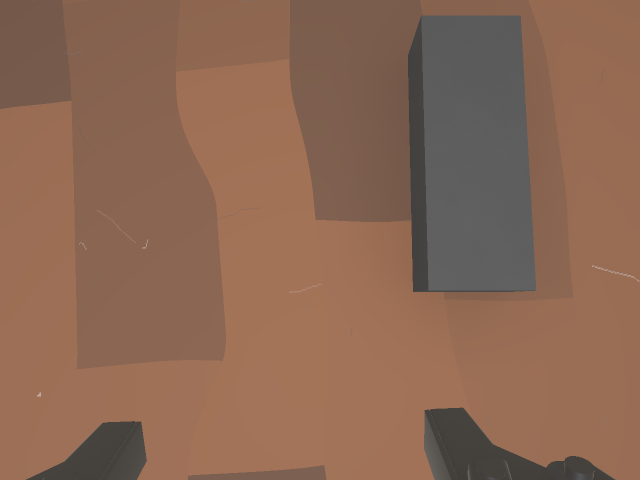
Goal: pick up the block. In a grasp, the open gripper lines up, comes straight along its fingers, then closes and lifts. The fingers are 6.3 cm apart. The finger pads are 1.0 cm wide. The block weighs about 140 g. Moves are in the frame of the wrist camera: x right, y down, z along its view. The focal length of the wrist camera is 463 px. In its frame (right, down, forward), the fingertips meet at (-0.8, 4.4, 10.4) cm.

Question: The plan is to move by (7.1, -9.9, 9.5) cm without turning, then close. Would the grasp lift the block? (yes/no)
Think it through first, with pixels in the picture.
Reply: Open fingertips: (392, 116) and (538, 109)
Their height above the table: 2.2 cm
Way in: clear.
The fingers overlap it by 1.3 cm from their tips.
Width at the pads: 4.1 cm
Once gripped, the pads press on it head-on.
Weight: about 140 g
Center of mass: (464, 159)
The pads can hold that.
Answer: yes

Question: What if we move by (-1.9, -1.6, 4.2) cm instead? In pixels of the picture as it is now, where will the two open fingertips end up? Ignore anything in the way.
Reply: (133, 333) and (333, 324)

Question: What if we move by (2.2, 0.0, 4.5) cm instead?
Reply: (266, 380) and (461, 372)

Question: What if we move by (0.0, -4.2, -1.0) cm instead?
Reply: (126, 257) and (434, 244)

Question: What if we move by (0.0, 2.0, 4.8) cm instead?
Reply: (200, 438) and (391, 431)
